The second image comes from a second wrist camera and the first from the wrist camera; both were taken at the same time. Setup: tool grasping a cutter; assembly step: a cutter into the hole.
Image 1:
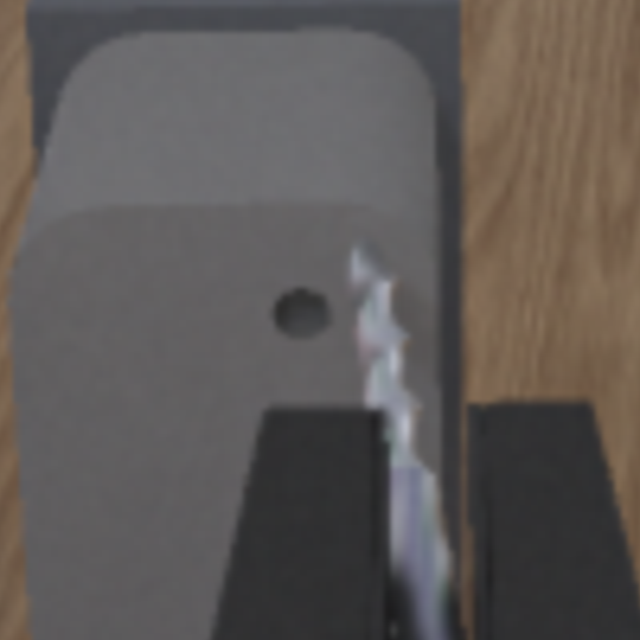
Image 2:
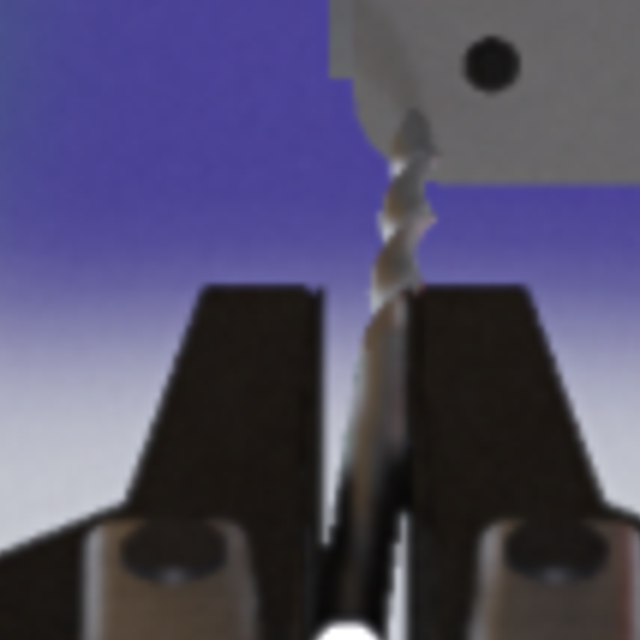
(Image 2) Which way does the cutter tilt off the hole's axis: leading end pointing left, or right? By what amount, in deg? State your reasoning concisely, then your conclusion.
Leading end at (420, 131)
50 mm back along its center line: (365, 525)
If it were straight, that would be at (440, 457)
The difference has a component of 81.7 px left
At about 18.54 px/mm, that's 81.7 / 18.54 = 4.4 mm
Its rear end leans asin(4.4 / 50) = 5° that way, so its leading end points right
Answer: Right, 5°

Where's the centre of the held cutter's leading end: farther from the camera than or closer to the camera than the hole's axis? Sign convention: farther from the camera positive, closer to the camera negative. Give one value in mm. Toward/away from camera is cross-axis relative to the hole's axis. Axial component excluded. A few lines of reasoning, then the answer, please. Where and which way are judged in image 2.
Image 2: leading end at (420, 131), hole at (491, 65)
Image 1: leading end at (371, 259), hole at (301, 314)
Let g be the gap along the axis, d the offset away from image 2's camera, and s the offset to the right in image 2
s ≈ -5.6 mm
In image 2 it looks 4.0 mm out along the axis: 0.32 g + 0.94 d + 0.05 s = 4.0
In image 1 it looks -4.1 mm out along the axis: 0.5 g - 0.85 d + 0.17 s = -4.1
Solving: g = 0.9 mm, d = 4.2 mm
Answer: 4.2

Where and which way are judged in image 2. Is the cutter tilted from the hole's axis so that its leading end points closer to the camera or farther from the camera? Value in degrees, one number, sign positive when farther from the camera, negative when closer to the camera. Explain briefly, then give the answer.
If it were straight, the cutter would be seen about 20° from end-on
It's seen about 25° from end-on
Its rear end leans 25 - 20 = 5° farther from the camera, so its leading end points closer to the camera
Answer: -5
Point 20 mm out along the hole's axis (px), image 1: (290, 470)
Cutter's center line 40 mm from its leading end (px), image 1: (415, 545)
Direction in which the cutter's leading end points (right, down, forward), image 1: [-0.15, -0.23, 0.96]
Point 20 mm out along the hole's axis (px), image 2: (506, 165)
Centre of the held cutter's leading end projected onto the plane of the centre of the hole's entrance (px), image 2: (420, 128)
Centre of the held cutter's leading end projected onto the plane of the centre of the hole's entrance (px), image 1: (371, 254)
